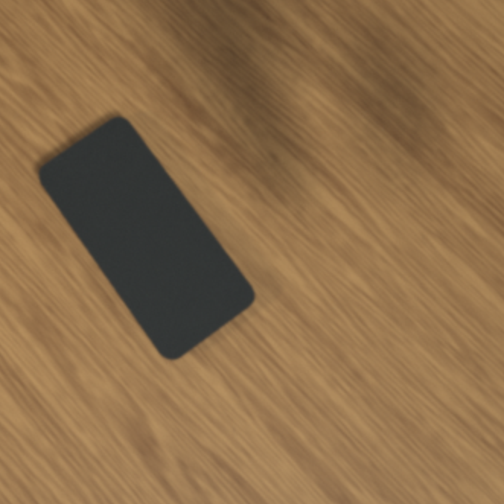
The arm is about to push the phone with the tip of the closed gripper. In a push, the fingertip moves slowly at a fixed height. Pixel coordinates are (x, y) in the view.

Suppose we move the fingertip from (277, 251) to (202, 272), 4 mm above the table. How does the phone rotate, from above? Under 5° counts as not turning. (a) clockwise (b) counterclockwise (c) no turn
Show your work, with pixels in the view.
In the view, it goes mostly left.
The center of mass is at (144, 234).
The push's line passes below the center of mass.
Pushing left, below the center of mass, turns it clockwise.
Answer: a
